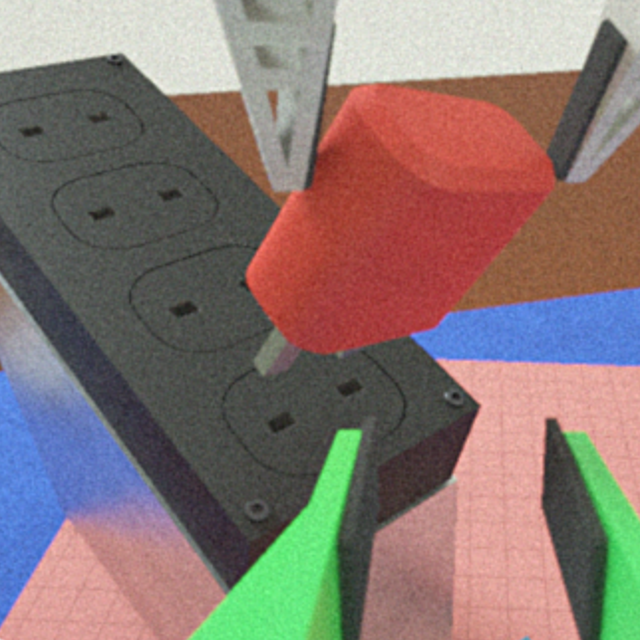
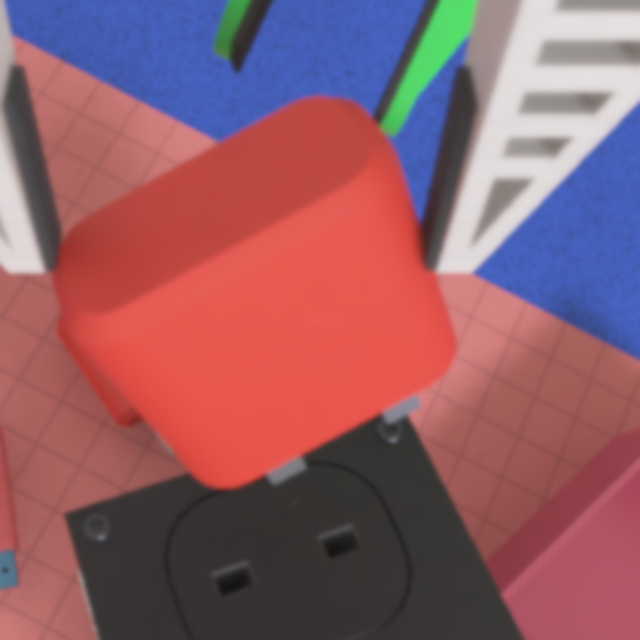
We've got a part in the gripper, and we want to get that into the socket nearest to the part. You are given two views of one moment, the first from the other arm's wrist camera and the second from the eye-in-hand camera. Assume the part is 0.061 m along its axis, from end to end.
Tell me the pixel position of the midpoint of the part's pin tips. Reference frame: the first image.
(307, 358)
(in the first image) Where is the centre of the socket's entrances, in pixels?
(317, 403)
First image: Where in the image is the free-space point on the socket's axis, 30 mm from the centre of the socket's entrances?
(329, 322)
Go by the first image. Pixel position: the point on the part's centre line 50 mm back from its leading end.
(435, 182)
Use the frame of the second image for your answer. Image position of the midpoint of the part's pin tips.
(343, 438)
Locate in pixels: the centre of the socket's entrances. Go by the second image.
(287, 561)
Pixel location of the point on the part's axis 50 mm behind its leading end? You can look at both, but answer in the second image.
(241, 258)
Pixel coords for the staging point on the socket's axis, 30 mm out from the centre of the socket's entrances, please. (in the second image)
(298, 499)
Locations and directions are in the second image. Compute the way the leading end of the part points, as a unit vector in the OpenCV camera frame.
[0.35, 0.56, 0.75]
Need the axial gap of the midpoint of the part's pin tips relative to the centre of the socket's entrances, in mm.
31.0 mm
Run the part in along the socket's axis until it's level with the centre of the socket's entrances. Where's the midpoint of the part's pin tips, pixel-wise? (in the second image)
(326, 508)
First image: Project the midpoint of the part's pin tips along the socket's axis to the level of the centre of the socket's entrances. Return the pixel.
(297, 442)
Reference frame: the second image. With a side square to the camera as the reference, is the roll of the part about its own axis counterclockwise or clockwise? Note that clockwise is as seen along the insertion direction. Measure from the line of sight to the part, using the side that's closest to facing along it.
Clockwise
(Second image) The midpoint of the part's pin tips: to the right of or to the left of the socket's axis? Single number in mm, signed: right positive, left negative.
5.4
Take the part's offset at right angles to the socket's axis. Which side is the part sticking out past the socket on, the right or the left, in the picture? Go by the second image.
right
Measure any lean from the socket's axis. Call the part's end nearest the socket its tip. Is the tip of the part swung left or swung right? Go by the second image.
It's swung right.
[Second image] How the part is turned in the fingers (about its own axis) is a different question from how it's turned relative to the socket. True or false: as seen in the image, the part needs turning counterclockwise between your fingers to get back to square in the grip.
False
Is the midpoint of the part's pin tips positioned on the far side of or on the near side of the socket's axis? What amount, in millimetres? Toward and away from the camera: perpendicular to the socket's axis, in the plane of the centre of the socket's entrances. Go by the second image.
Far side, 12.3 mm
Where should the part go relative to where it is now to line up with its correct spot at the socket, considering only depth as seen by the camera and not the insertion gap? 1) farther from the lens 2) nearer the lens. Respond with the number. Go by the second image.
2
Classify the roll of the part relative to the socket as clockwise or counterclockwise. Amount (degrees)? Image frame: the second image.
Counterclockwise, 0.8°
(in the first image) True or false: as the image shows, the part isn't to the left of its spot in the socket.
False
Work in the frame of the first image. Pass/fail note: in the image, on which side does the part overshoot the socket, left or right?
Left
